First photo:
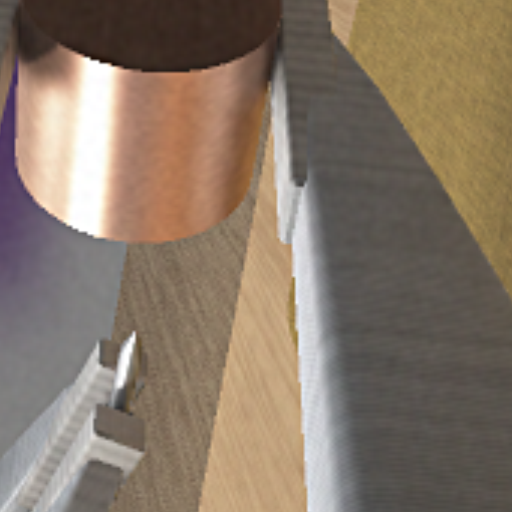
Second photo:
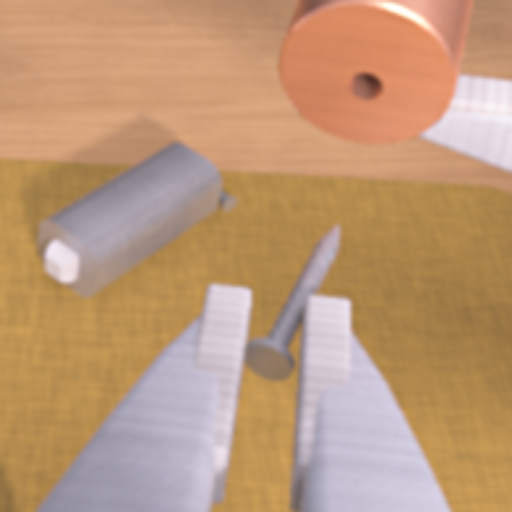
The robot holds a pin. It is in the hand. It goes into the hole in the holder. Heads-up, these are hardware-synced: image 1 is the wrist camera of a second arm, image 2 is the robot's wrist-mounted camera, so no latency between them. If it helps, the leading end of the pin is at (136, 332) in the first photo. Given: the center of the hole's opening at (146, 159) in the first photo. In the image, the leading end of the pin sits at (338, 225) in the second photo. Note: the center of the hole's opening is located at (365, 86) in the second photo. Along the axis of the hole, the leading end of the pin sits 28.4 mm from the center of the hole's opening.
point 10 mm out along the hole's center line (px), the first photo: (139, 221)
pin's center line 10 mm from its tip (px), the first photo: (127, 371)
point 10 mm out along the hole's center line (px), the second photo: (354, 129)
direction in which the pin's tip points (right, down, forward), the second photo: [0.41, -0.69, 0.60]
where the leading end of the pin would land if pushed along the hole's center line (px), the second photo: (373, 93)
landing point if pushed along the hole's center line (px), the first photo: (155, 168)
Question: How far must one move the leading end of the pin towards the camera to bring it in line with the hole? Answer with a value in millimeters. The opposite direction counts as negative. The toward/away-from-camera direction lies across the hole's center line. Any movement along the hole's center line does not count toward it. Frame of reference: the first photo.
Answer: -1
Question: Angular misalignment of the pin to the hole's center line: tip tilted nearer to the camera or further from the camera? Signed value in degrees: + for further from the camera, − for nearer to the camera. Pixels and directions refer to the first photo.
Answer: -9
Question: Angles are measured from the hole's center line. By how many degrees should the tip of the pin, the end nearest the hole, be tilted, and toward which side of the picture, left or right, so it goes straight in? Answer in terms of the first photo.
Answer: 3° to the left
